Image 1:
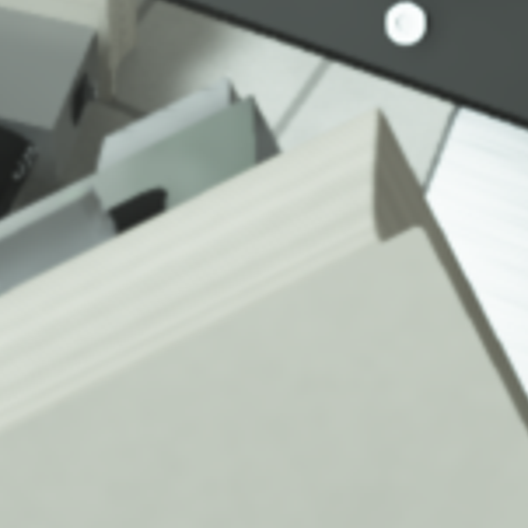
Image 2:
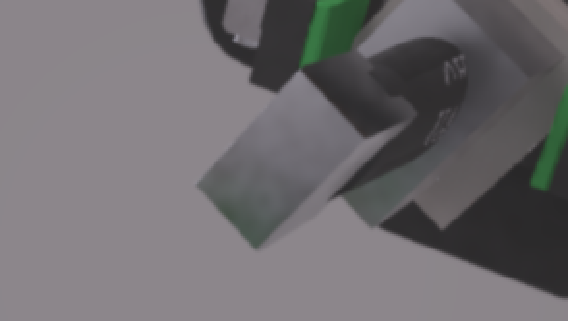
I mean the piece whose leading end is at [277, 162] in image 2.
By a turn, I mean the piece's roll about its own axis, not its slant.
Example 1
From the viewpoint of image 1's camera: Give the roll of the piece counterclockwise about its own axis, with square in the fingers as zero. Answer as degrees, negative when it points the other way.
27

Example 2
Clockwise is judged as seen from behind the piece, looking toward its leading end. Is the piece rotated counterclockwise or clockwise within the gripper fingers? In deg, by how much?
27° counterclockwise

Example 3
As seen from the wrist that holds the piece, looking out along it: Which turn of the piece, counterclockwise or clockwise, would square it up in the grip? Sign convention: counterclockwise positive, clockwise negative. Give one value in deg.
-27

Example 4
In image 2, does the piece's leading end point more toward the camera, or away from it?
Toward

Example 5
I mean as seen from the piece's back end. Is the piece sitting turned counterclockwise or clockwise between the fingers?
Counterclockwise
